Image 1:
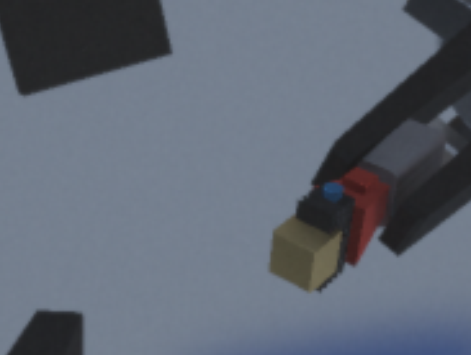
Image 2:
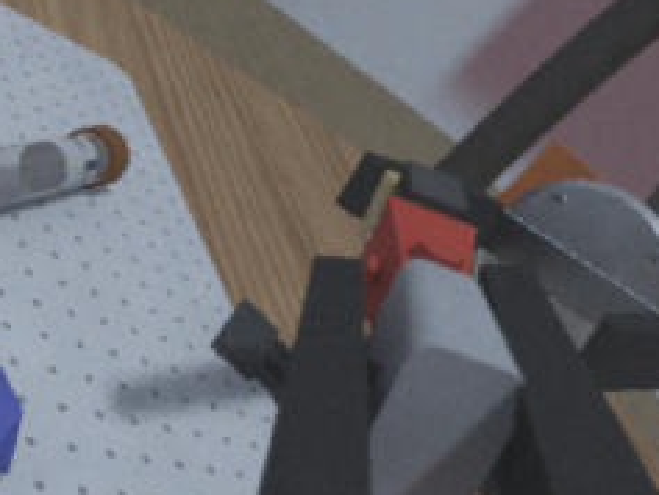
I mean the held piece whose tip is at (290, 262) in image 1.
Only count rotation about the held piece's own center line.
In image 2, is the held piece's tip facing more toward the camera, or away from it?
away
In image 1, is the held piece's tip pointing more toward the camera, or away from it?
toward
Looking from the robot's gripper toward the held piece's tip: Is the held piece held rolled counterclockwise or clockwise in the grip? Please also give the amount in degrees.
clockwise, 19°
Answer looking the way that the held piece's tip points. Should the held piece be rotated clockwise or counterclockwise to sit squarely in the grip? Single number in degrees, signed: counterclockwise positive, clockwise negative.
19
